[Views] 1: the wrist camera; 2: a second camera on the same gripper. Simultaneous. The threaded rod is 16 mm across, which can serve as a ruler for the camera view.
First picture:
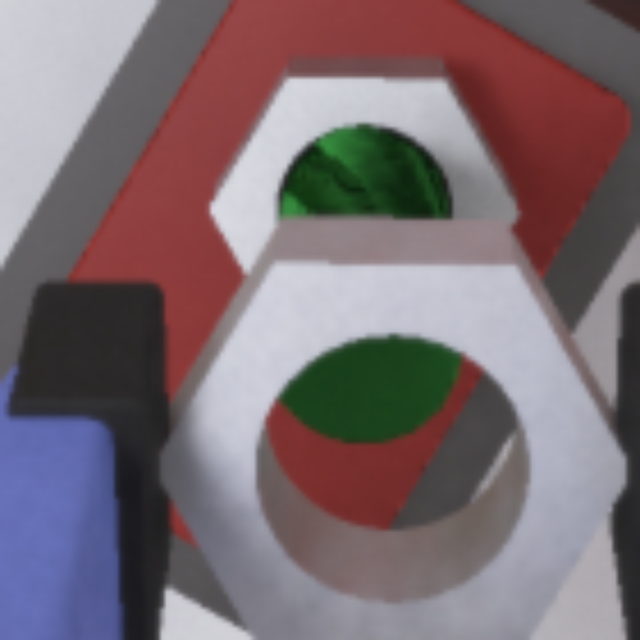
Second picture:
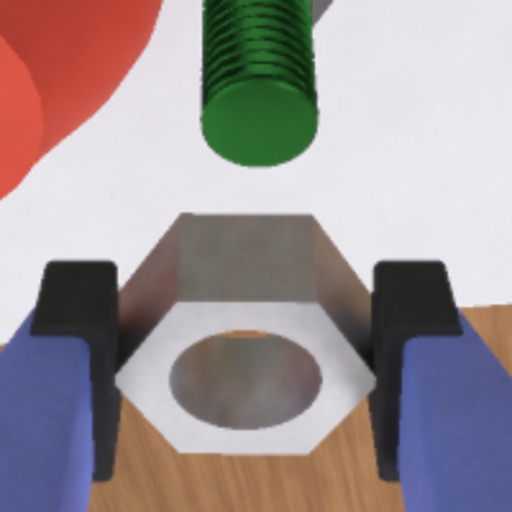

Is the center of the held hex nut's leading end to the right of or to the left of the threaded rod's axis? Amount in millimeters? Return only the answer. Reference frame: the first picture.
right, 2 mm

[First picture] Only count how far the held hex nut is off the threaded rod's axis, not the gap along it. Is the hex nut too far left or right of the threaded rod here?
right

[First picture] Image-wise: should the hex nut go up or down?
Down

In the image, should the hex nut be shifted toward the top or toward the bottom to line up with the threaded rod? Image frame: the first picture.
Toward the bottom
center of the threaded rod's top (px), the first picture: [362, 347]
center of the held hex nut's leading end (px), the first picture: [391, 406]
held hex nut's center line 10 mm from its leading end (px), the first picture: [392, 451]
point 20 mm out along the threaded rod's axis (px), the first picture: [361, 423]
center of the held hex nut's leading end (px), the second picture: [244, 290]
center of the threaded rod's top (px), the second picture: [259, 126]
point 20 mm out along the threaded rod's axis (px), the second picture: [261, 236]
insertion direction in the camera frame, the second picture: [0.00, -0.62, 0.79]
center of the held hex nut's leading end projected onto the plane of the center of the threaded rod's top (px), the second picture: [243, 143]
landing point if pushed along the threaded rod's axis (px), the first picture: [389, 310]

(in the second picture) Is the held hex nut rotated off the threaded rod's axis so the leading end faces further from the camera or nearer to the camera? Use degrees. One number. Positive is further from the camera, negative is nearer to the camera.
0
